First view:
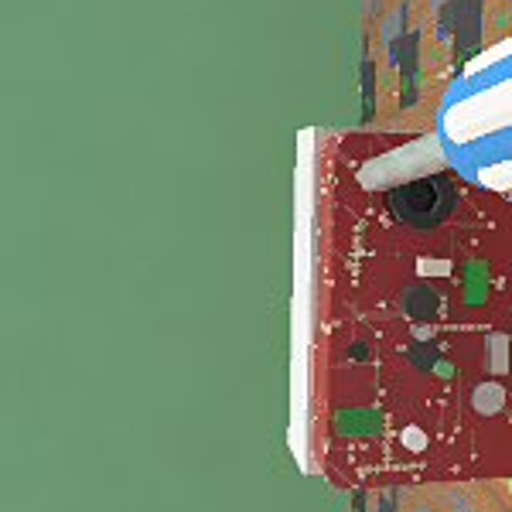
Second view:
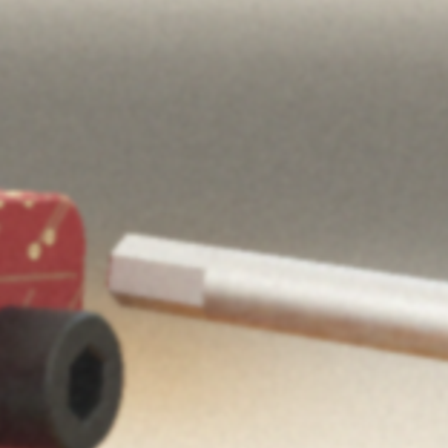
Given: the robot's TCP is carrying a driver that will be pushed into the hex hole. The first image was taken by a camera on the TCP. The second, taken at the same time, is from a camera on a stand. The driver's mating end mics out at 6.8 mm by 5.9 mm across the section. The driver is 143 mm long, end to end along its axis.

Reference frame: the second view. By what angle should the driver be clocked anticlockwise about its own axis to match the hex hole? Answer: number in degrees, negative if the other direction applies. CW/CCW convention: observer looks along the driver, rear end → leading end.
0
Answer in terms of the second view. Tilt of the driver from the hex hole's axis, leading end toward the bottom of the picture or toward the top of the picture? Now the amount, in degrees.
Up, 5°
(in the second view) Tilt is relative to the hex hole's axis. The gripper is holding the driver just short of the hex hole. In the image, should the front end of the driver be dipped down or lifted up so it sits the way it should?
down
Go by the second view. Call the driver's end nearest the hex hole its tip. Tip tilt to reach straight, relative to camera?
7° away from the camera.
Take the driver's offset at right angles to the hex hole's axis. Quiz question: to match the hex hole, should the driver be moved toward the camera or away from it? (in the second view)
Toward it
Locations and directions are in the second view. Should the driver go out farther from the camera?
No
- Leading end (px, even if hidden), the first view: [372, 177]
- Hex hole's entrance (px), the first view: [423, 197]
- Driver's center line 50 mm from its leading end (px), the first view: [450, 146]
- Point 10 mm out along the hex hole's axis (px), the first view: [433, 197]
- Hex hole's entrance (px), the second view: [88, 384]
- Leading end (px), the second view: [119, 269]
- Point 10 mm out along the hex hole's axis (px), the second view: [181, 393]
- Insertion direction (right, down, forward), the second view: [-0.80, -0.11, 0.59]
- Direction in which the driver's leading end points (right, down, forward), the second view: [-0.85, -0.19, 0.48]
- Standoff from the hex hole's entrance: 0.1 cm
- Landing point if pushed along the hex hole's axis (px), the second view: [114, 269]
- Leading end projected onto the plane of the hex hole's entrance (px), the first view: [371, 177]
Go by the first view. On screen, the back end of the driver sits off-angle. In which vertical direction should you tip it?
Down
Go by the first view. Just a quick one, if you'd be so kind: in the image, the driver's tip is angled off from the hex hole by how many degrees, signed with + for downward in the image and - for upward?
+6°
